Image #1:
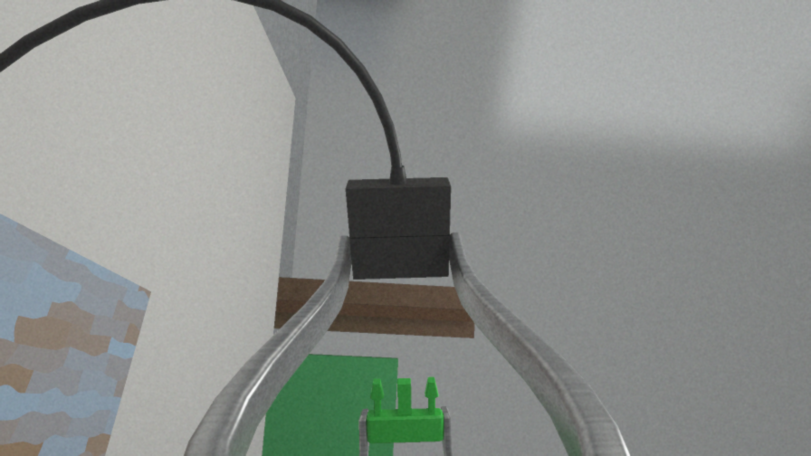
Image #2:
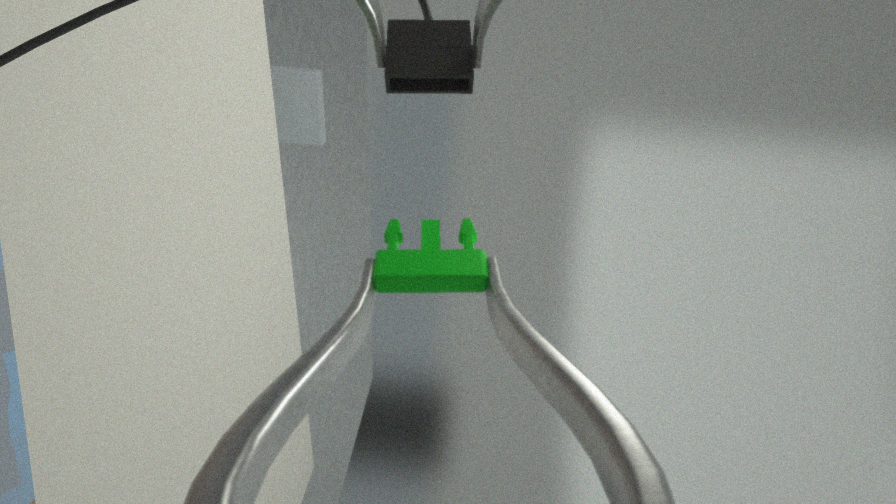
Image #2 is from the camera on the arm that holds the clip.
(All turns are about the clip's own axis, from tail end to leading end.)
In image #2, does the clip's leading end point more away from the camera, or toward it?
Away
